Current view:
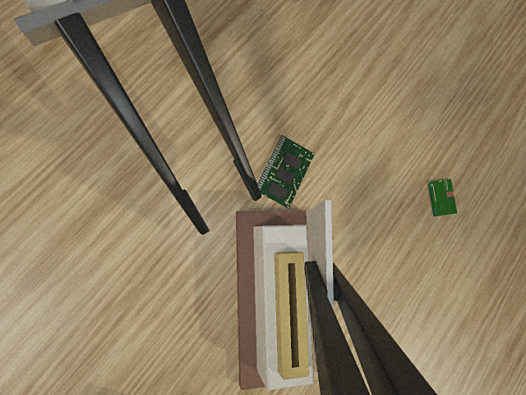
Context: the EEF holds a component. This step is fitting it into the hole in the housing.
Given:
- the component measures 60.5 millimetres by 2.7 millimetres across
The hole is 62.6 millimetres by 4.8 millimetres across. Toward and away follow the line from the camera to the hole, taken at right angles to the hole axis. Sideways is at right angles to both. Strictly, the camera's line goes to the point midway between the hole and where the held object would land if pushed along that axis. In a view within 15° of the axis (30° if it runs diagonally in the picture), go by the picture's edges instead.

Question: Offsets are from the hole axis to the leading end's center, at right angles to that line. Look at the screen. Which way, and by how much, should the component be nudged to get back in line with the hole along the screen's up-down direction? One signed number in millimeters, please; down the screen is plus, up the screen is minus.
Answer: +29.1 mm
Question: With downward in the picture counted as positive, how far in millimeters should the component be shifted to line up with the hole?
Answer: +29.1 mm
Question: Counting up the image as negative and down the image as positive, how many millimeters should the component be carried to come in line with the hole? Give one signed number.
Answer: +29.1 mm
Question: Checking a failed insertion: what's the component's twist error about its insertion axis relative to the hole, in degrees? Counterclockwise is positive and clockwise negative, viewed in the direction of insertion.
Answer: -2.6°
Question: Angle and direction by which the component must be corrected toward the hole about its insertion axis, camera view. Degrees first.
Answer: 2.6° counterclockwise
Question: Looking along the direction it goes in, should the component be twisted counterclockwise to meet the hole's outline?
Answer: Yes.
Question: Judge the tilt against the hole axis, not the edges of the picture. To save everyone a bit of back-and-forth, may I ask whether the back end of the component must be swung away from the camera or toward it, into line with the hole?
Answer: Away
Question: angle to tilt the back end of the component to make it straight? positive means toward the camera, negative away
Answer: -12.6°
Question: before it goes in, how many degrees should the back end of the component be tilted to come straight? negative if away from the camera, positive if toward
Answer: -12.6°
